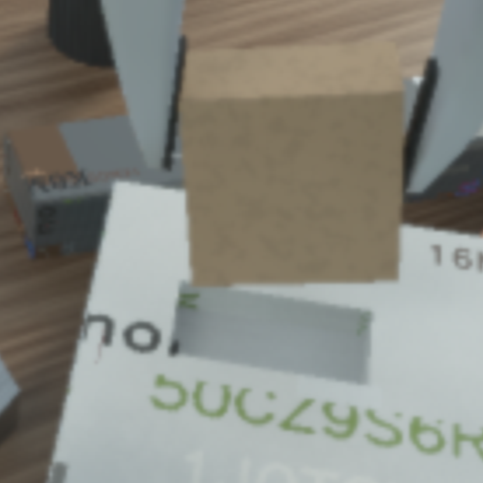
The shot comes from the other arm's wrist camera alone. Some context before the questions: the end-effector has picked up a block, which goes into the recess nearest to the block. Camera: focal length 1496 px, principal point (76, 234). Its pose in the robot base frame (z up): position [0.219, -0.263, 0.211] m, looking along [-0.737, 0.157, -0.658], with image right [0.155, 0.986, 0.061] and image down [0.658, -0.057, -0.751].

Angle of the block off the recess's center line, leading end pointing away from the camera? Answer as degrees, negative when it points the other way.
-9.7
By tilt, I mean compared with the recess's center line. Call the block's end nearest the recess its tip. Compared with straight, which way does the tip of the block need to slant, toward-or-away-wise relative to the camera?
Away from the camera
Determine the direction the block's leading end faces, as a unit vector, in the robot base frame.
[0.14, 0.14, -0.98]
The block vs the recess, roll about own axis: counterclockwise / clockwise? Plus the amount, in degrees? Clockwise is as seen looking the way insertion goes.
Counterclockwise, 5.1 degrees
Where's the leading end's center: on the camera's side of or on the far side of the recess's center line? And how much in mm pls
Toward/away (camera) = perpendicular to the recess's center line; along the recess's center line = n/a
Far side, 2 mm
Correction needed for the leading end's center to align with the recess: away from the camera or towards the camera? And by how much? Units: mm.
Towards, 2 mm
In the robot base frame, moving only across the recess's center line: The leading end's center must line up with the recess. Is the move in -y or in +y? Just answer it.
-y
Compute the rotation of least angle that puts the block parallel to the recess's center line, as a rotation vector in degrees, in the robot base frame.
[-6, 13, 1]
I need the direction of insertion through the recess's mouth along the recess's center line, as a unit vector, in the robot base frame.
[-0.09, 0.03, -1.00]
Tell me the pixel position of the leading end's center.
(292, 256)
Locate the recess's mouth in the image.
(271, 331)
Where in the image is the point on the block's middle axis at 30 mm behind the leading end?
(289, 101)
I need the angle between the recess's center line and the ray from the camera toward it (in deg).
40.9 degrees
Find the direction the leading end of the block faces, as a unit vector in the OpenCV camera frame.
[0.10, 0.82, 0.56]
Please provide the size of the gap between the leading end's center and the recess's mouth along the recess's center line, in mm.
18 mm
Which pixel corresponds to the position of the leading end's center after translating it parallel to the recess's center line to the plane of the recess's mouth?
(277, 326)
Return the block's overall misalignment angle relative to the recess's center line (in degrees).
14.6 degrees
